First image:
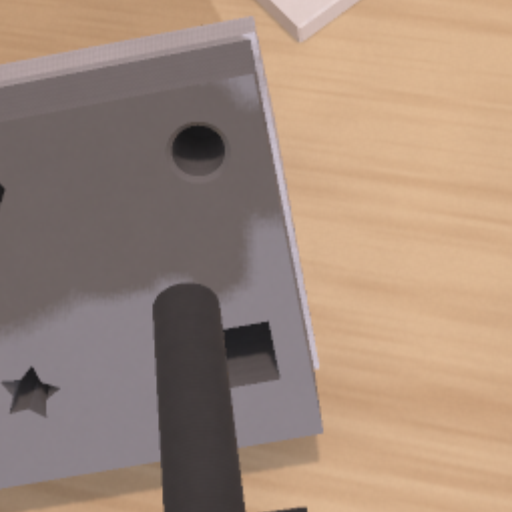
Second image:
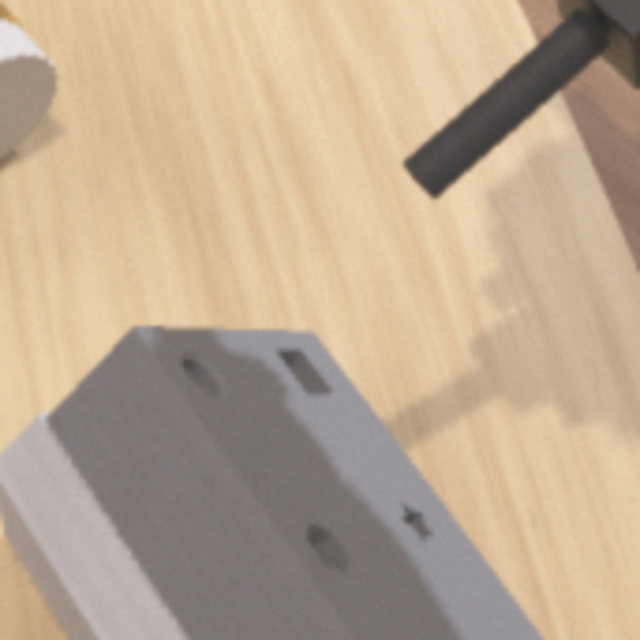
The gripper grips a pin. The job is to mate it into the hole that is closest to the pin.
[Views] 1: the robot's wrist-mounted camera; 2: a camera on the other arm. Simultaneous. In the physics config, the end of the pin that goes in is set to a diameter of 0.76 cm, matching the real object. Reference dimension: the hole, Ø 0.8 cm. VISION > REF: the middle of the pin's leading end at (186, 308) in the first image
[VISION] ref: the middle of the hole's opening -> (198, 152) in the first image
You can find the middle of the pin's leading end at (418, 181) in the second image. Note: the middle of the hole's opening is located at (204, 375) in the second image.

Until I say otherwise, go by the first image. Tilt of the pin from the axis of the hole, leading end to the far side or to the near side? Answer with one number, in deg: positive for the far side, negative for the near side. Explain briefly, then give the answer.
If it were straight, the pin would be seen about 25° from end-on
It's seen about 42° from end-on
Its tail end leans 42 - 25 = 17° to the far side, so its leading end points to the near side
Answer: -17

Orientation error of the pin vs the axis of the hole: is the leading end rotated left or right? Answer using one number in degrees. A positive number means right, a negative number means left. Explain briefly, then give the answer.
Leading end at (186, 308)
20 mm back along its center line: (198, 444)
If it were straight, that would be at (179, 397)
The difference has a component of 22.1 px right
At about 10.23 px/mm, that's 22.1 / 10.23 = 2.2 mm
Its tail end leans asin(2.2 / 20) = 6° that way, so its leading end points left
Answer: -6

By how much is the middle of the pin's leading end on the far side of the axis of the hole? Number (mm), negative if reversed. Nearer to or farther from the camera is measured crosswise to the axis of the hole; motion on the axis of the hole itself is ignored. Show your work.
The first image: leading end at (186, 308), hole at (198, 152)
The second image: leading end at (418, 181), hole at (204, 375)
Let g be the gap along the axis, d the offset away from the first image's camera, and s the offset to the right in the first image
s ≈ -0.1 mm
In the first image it looks 17.6 mm out along the axis: 0.31 g + 0.95 d = 17.6
In the second image it looks 42.9 mm out along the axis: 0.91 g + 0.33 d + 0.25 s = 42.9
Solving: g = 45.9 mm, d = 3.6 mm
Answer: 3.6
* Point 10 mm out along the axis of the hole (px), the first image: (196, 174)
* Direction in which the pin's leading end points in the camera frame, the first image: [-0.09, -0.58, 0.81]
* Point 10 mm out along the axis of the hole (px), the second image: (246, 334)
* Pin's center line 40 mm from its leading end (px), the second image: (610, 12)
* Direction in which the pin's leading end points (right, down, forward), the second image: [-0.75, 0.65, 0.14]
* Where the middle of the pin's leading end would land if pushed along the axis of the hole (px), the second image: (220, 380)
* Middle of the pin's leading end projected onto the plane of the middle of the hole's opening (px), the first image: (195, 176)

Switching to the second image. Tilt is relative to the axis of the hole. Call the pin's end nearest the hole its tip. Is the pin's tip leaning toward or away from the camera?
It's leaning toward the camera.

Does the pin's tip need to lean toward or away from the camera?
It needs to lean away from the camera.
